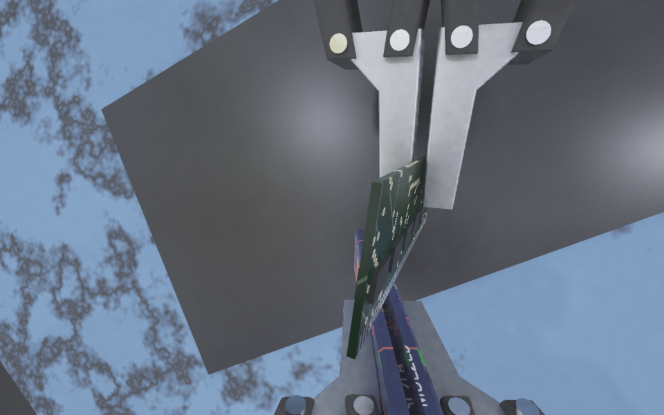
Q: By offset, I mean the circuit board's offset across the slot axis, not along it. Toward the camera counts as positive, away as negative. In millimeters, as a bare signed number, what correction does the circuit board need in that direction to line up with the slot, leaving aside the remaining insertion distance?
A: 2.4
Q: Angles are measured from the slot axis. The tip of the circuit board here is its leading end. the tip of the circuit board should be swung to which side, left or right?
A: right
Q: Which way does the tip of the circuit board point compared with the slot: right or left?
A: Left
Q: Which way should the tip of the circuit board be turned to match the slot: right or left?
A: Right
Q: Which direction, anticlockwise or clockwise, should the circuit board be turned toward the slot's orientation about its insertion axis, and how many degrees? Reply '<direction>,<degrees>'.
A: anticlockwise,23
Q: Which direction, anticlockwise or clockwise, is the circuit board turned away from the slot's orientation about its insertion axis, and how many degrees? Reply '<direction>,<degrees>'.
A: clockwise,23
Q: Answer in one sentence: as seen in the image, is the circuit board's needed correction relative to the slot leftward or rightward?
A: Its needed correction is leftward.
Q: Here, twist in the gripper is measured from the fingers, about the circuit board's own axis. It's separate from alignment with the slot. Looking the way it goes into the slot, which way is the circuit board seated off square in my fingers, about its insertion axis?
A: Clockwise
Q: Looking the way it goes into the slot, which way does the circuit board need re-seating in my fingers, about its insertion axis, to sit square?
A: Counterclockwise
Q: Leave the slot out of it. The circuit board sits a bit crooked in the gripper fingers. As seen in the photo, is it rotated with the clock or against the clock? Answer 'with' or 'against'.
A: with
